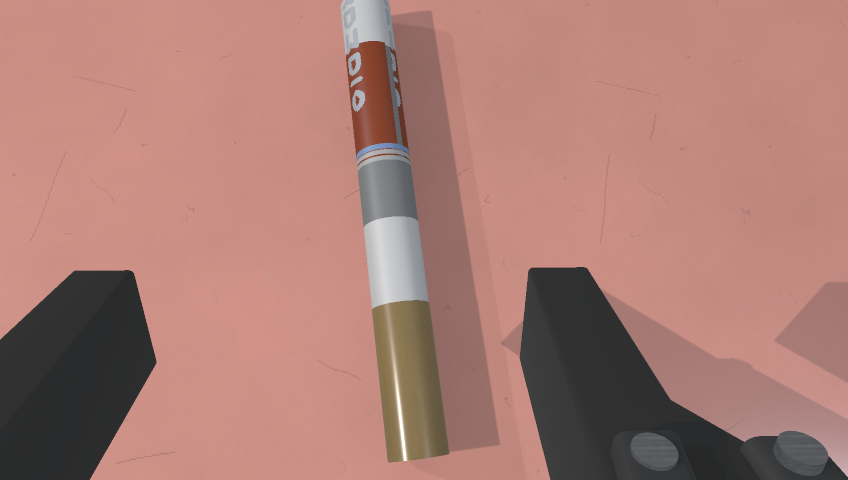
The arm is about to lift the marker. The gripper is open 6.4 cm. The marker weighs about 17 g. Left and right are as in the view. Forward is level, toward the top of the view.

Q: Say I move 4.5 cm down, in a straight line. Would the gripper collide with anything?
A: No
